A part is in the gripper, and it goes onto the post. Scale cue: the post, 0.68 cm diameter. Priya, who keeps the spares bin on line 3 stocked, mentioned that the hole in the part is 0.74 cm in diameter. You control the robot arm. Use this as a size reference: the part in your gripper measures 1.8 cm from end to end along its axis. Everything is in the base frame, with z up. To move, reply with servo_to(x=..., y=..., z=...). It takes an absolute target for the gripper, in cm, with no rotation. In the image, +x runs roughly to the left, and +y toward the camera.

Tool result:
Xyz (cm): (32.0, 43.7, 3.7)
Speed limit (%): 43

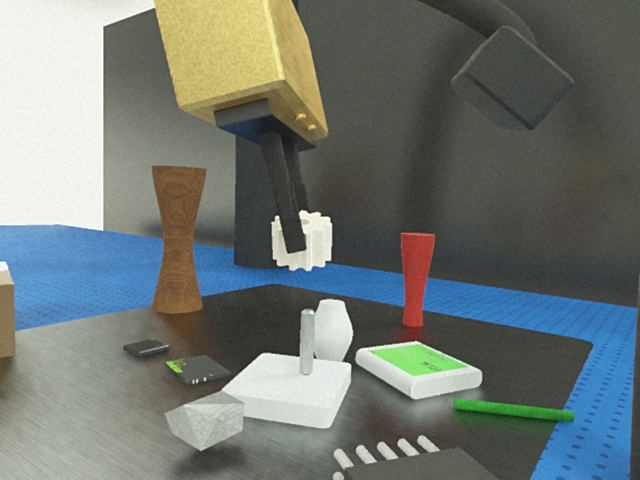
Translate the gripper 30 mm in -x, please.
servo_to(x=29.0, y=43.7, z=3.7)
